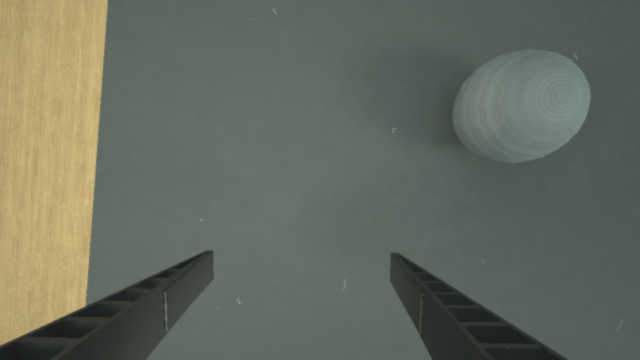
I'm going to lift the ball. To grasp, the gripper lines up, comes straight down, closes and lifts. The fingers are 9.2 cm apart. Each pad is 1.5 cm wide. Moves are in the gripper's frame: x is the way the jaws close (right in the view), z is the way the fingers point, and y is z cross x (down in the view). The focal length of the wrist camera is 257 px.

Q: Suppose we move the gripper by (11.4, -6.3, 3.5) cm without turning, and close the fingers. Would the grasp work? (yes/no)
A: no
